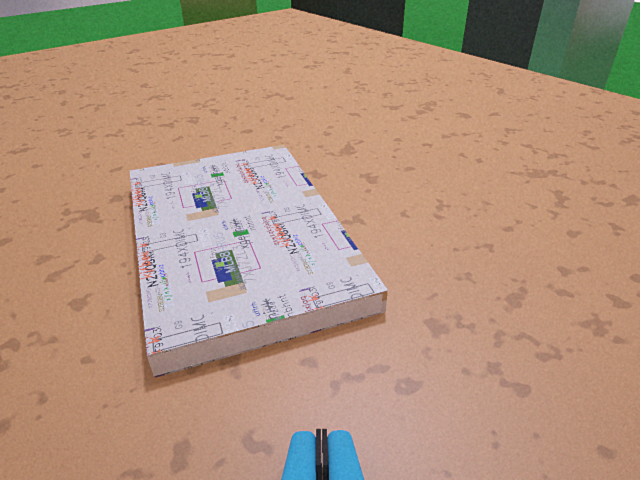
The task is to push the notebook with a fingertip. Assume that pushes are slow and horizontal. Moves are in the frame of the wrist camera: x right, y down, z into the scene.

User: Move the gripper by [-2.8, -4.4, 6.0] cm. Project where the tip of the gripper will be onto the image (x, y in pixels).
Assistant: [252, 274]

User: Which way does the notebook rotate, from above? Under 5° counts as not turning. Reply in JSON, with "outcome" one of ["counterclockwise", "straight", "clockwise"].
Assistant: {"outcome": "straight"}
